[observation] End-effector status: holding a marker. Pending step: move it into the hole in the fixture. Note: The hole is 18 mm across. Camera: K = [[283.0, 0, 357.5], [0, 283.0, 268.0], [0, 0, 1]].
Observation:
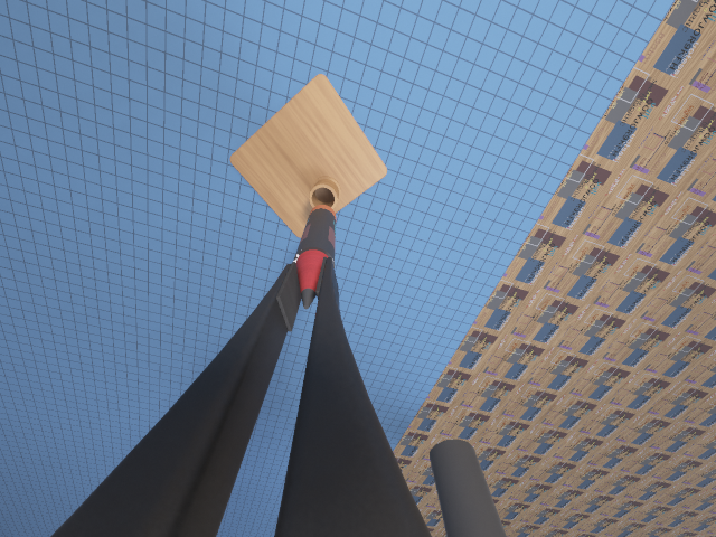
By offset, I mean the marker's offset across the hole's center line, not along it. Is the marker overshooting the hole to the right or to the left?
right
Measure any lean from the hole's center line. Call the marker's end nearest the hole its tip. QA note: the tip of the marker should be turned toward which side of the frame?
Right
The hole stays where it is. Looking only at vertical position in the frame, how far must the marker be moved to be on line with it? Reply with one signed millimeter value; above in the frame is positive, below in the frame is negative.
+3 mm
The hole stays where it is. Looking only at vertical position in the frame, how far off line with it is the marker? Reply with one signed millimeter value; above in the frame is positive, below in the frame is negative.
-3 mm
